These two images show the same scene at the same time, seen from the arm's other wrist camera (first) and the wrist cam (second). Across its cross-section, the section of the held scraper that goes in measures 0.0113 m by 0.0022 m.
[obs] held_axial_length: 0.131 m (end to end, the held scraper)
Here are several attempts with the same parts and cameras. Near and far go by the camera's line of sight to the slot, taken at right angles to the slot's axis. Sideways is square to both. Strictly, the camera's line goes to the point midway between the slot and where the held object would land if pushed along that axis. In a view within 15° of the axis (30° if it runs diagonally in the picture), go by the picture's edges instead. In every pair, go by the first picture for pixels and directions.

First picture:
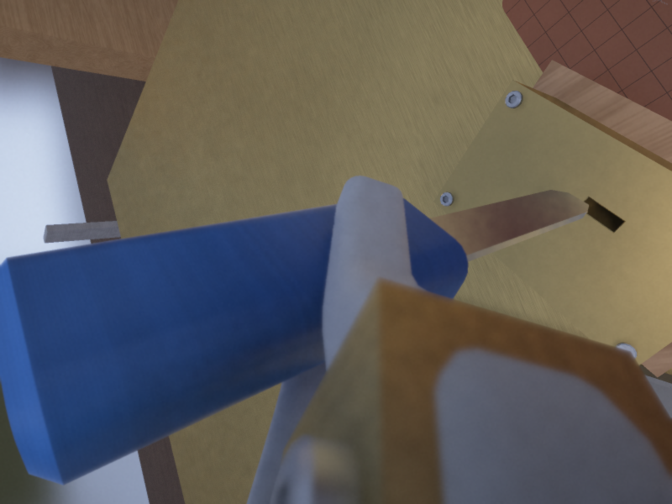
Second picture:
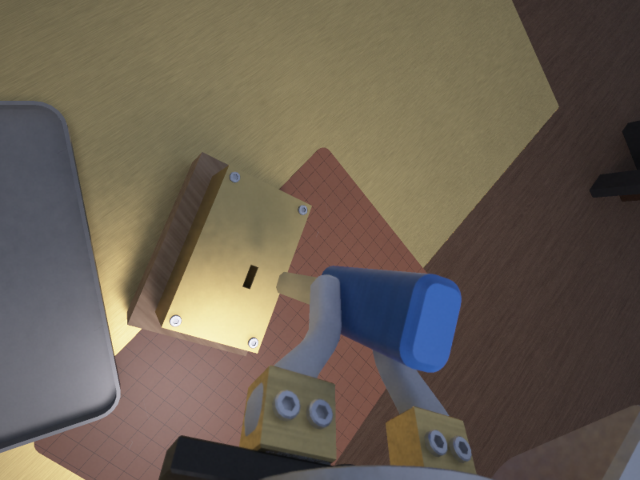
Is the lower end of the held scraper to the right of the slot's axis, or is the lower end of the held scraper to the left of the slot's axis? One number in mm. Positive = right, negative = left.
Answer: 1.1
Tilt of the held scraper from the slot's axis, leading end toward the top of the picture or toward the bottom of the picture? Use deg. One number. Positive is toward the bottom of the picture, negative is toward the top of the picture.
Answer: -5
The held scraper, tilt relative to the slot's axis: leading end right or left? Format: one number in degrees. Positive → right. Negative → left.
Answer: 4
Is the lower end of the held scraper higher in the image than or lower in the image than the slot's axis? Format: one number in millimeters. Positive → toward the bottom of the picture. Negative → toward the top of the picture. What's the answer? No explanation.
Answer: -5.8
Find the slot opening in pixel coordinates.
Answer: (600, 214)
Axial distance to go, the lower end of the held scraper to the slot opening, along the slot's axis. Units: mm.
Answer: 31.7 mm

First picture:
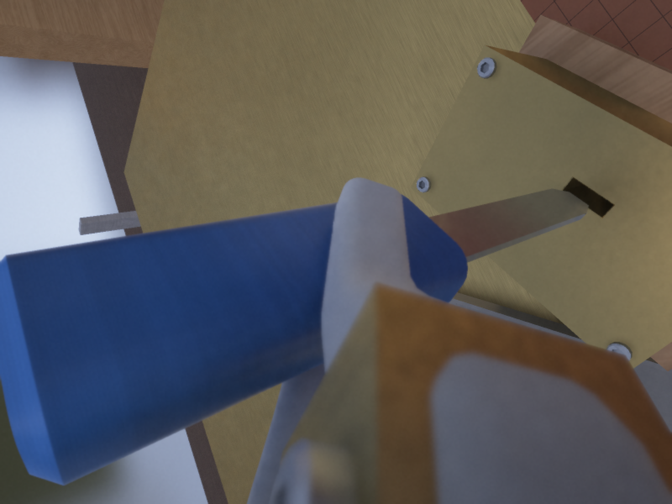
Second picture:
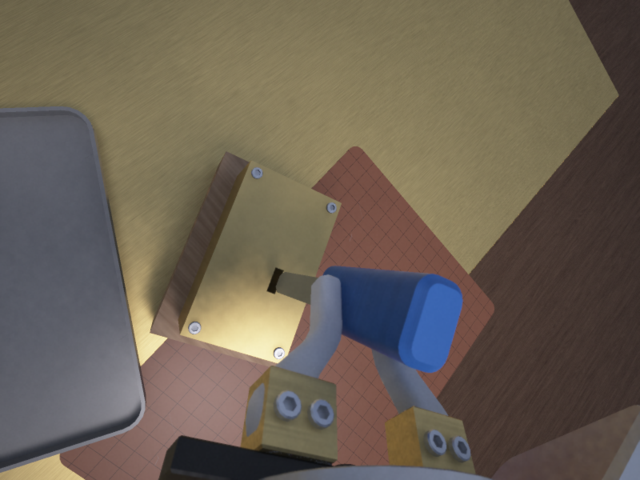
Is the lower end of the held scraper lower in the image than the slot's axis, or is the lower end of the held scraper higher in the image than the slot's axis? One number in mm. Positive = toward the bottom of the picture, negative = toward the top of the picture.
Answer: 0.0
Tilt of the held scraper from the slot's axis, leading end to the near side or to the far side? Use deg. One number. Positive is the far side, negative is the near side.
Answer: 0
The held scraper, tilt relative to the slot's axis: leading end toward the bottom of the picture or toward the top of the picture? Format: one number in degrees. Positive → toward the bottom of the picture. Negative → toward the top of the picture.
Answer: 0
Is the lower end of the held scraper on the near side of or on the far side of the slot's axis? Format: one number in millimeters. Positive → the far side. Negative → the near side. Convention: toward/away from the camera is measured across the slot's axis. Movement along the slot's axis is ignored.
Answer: 0.0
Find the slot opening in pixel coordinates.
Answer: (586, 197)
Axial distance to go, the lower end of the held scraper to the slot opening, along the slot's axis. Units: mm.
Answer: 7.2 mm

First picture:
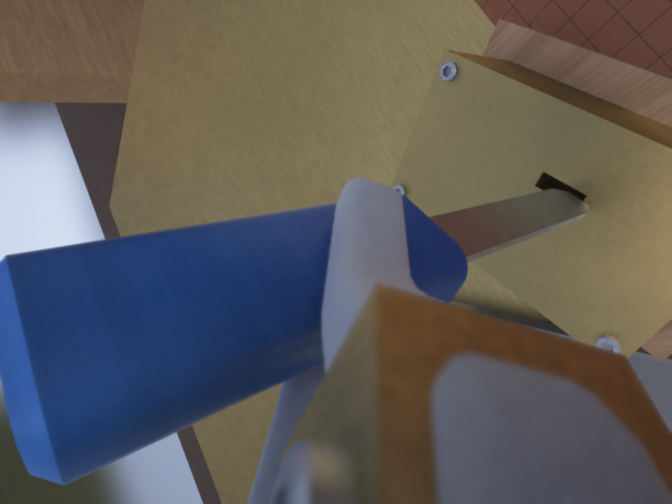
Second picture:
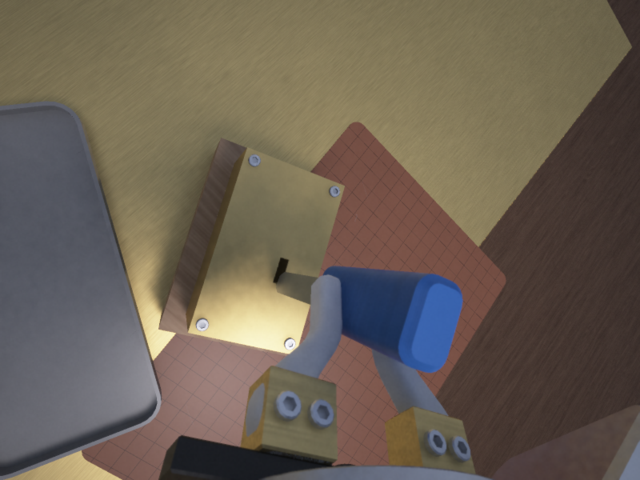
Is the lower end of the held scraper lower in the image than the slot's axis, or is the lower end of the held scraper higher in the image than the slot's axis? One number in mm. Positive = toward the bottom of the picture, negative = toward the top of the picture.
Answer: 4.5
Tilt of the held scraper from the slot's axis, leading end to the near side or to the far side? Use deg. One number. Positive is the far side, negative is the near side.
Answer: -1
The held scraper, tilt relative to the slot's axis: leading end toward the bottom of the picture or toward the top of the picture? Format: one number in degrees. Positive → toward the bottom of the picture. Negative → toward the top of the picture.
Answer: 2
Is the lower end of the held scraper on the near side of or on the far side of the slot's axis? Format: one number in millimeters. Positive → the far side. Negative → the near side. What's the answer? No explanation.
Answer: -3.7
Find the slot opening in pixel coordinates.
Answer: (559, 190)
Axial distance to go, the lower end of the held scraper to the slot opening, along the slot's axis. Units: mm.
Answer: 0.3 mm

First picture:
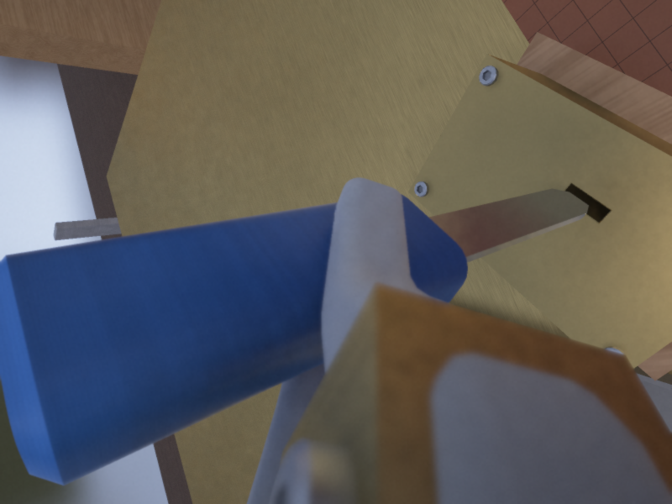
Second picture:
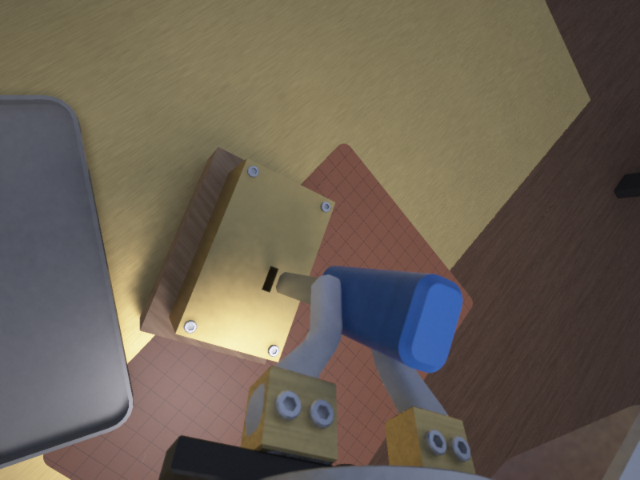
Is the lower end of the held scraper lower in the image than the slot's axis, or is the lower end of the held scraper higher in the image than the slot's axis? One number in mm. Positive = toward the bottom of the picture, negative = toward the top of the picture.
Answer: -1.2
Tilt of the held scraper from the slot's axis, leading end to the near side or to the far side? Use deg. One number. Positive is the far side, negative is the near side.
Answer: -3
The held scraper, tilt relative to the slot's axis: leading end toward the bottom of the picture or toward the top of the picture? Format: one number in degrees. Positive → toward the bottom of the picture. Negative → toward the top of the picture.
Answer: -3
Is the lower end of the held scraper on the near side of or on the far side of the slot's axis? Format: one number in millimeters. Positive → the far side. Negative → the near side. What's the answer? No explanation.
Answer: -1.2
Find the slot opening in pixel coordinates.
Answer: (584, 202)
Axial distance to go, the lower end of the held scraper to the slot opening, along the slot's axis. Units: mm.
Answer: 9.6 mm

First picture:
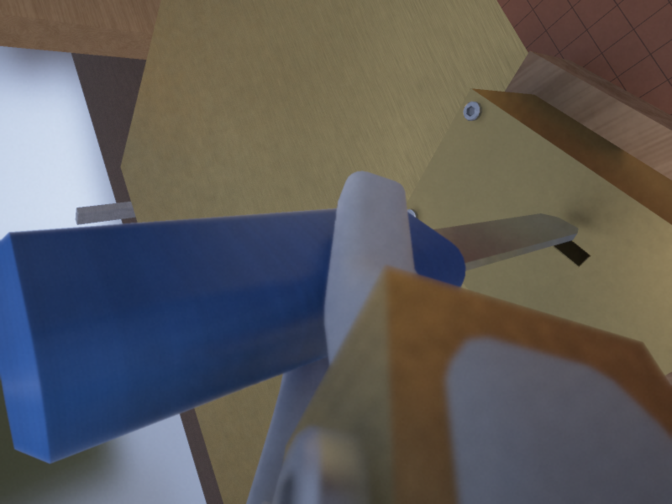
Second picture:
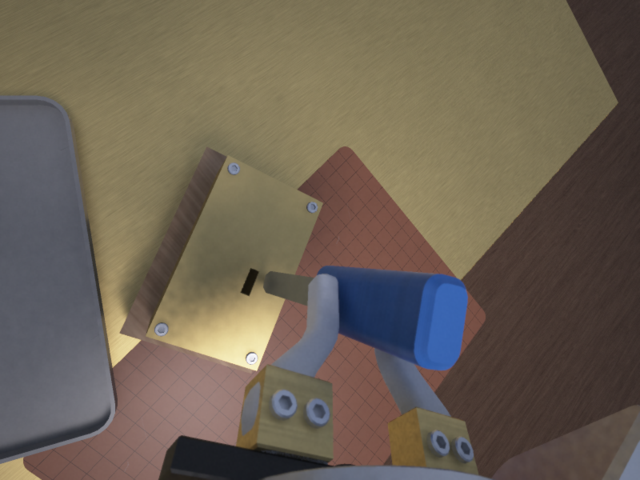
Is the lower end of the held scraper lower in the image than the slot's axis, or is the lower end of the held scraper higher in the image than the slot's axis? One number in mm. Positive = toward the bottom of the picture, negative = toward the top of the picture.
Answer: -5.7
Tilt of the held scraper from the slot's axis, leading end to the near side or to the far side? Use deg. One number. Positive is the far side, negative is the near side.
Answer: 3
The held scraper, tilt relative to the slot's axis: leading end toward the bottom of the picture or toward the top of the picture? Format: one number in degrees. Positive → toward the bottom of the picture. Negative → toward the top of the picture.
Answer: 3
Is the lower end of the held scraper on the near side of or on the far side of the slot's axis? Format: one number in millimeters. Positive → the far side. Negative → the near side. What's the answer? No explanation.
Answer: -4.9
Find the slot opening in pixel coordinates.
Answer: (564, 245)
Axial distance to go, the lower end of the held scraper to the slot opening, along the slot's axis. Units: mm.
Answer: 3.1 mm
